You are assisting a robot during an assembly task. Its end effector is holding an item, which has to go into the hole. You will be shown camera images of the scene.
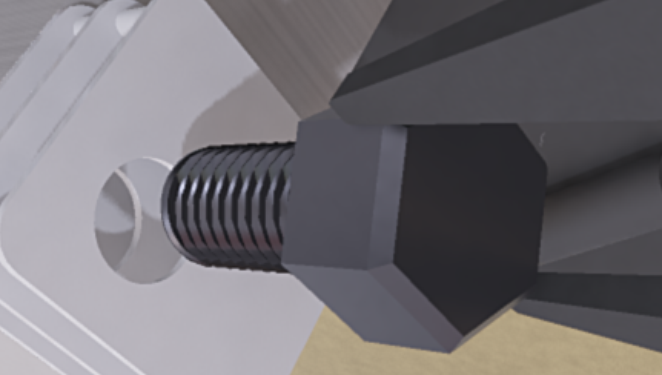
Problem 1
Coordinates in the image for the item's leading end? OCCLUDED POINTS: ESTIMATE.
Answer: (211, 205)

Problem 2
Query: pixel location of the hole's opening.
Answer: (148, 220)

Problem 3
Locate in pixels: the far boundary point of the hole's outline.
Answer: (198, 221)

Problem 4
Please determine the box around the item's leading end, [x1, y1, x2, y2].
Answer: [161, 150, 256, 261]

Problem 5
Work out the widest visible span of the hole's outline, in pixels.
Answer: 127 px

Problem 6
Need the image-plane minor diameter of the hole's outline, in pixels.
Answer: 103 px

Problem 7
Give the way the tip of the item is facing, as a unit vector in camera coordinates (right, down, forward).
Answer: [-0.75, -0.01, 0.67]

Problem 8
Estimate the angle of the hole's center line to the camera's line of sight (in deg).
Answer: 39°

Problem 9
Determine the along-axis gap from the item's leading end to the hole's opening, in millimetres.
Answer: 12 mm

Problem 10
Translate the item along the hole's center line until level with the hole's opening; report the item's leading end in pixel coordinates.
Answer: (160, 205)

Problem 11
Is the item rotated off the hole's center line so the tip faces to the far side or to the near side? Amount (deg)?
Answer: Far side, 8°

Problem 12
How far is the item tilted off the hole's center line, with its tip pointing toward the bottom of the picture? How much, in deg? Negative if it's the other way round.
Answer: -1

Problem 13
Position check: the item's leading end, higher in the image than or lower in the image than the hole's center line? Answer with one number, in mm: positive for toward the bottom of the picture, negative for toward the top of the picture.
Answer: -3

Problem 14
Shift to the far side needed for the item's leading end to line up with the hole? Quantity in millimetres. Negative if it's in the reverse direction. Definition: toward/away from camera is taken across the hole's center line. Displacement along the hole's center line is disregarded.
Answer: -2

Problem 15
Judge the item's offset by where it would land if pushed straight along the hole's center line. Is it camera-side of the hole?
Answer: No.
